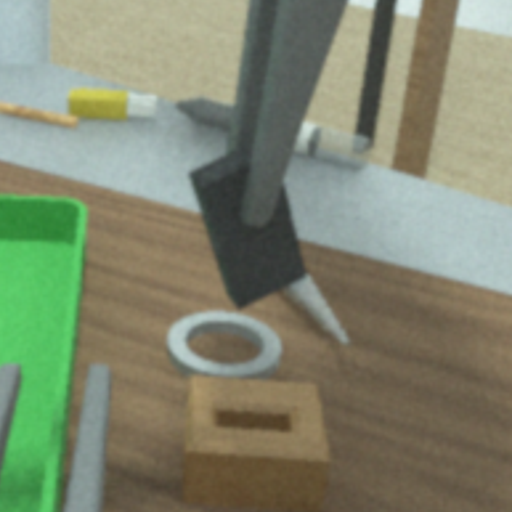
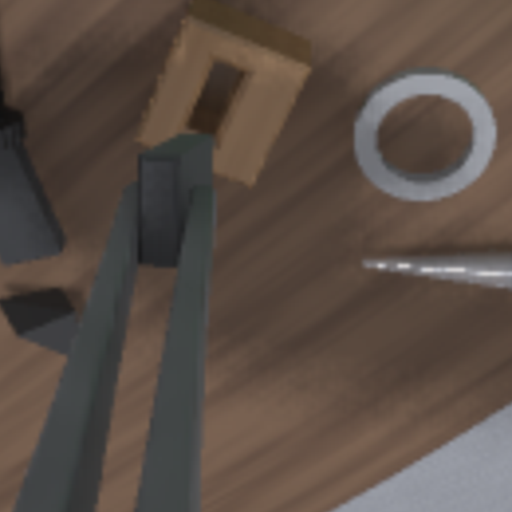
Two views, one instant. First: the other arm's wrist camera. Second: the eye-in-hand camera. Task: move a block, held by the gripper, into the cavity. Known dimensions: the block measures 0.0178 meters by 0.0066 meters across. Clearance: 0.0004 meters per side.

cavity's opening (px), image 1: [254, 416]
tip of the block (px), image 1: [267, 288]
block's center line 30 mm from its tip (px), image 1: [238, 184]
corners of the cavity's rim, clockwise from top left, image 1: [217, 404], [291, 409], [293, 428], [217, 423]
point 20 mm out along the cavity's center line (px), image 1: [263, 348]
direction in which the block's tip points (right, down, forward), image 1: [0.26, 0.78, 0.57]
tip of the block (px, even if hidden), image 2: [196, 179]
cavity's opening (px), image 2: [214, 102]
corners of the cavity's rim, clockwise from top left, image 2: [214, 61], [245, 74], [214, 142], [184, 130]
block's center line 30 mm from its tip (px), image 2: [165, 205]
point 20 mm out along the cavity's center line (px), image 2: [205, 143]
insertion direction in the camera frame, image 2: [0.00, -0.34, 0.94]
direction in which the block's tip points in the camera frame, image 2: [0.05, 0.03, 1.00]
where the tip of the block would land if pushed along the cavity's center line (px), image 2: [213, 99]
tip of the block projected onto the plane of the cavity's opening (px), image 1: [251, 417]
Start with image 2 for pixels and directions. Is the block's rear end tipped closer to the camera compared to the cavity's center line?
yes
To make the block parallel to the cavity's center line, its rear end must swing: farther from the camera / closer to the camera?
farther
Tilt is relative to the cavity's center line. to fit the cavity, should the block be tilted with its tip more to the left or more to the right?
left
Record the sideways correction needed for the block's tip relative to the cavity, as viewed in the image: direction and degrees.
Left, 8°
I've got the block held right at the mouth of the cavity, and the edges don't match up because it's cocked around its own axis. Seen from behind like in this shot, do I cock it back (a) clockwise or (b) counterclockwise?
a
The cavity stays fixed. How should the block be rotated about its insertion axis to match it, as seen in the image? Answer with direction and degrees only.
clockwise 23 degrees
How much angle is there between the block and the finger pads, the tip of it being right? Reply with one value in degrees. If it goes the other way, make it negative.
3
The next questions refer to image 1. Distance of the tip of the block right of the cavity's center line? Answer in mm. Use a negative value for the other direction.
-0.7
